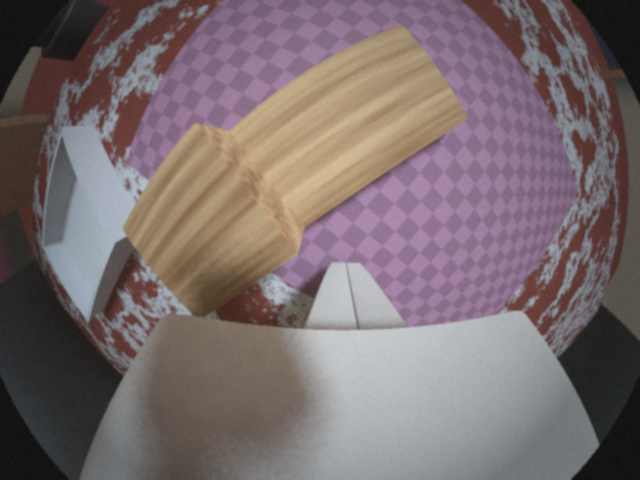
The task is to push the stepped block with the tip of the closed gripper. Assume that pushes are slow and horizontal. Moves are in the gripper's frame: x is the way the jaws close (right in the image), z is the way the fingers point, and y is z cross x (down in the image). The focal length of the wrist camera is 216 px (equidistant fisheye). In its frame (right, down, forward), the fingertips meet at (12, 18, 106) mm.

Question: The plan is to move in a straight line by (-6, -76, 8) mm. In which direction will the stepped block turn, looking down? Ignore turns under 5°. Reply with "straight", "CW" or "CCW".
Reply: CCW

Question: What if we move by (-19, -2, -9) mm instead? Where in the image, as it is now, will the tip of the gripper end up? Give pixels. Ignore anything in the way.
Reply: (305, 284)

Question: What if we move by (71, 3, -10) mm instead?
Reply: (469, 289)
